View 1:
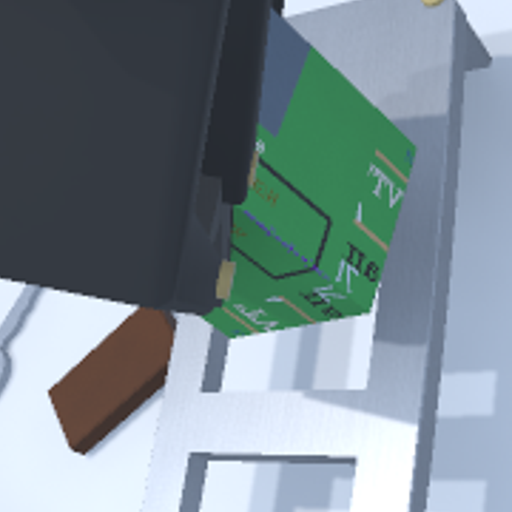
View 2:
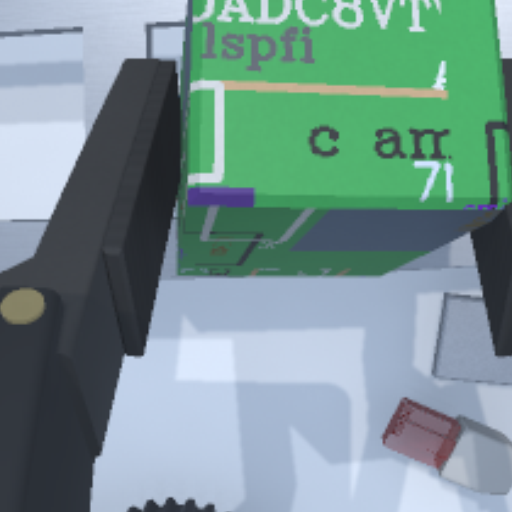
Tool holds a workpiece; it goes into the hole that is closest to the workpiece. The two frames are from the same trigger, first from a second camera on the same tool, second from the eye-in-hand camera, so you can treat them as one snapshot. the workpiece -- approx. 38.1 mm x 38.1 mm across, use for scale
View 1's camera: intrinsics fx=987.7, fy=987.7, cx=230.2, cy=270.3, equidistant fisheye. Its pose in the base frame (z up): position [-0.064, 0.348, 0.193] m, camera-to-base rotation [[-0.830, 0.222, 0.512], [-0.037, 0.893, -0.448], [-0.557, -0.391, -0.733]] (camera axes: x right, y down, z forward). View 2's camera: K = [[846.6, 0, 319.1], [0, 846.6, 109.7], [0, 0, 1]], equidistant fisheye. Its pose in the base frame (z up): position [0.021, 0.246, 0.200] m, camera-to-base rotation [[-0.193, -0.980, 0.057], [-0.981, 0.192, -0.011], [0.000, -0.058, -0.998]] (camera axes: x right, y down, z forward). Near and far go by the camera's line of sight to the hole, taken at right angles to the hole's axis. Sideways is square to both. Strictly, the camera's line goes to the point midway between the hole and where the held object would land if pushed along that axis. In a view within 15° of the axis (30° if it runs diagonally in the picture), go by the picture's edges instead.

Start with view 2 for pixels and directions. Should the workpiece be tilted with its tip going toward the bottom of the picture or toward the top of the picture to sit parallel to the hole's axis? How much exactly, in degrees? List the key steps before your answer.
Tip at (278, 177)
50 mm back along its center line: (329, 89)
If it were straight, that would be at (259, 185)
The difference has a component of 96.7 px toward the top of the picture
At about 7.58 px/mm, that's 96.7 / 7.58 = 12.8 mm
Its back end leans asin(12.8 / 50) = 15° that way, so its tip points toward the bottom of the picture
=> 15 degrees up
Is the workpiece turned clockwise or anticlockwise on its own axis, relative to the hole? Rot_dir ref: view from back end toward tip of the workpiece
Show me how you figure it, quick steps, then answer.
Across its tip, its midline runs from (184, 175) to (369, 179)
Matched to the hole, that would run from (184, 178) to (369, 175)
So it's rolled about 2° clockwise
=> Clockwise
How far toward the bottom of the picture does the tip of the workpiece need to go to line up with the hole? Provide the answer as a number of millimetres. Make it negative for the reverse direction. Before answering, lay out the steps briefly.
Tip at (278, 177), hole at (245, 116)
Gap along the axis ≈ 9.1 mm
Pushed straight in, it lands at (280, 176)
Its miss has a component of 59.4 px toward the bottom of the picture
Scale that way ≈ 4.99 px/mm
Offset = 59.4 / 4.99 = 11.9 mm
=> -11.9
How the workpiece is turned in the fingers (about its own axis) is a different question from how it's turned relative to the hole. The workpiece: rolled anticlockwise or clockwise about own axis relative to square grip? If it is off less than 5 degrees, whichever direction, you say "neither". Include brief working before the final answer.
Across its tip, its midline runs from (184, 175) to (369, 179)
Square in the fingers, that would run from (184, 172) to (369, 181)
So it's rolled about 1° anticlockwise
=> neither
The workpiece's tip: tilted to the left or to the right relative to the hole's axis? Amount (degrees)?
11 degrees left
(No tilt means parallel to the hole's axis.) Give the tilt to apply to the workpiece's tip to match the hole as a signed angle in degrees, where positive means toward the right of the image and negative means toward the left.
+11°
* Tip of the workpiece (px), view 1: (326, 248)
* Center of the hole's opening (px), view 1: (293, 299)
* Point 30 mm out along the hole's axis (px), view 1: (211, 240)
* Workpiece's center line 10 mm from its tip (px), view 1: (293, 220)
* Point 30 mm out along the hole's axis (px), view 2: (229, 108)
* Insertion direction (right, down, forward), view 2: [0.00, 0.06, 1.00]
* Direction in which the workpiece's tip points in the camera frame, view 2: [-0.18, 0.31, 0.93]
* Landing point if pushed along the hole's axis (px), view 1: (347, 266)
